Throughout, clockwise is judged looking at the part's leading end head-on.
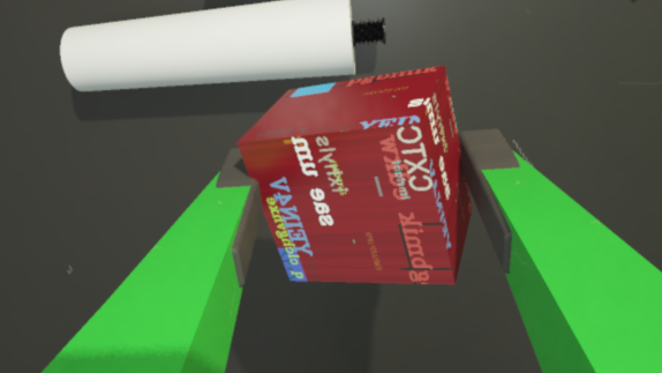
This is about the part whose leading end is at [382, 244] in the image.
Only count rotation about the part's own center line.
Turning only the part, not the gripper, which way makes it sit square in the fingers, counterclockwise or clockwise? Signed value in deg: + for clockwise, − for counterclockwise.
19
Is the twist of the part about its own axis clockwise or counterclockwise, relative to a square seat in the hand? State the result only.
counterclockwise
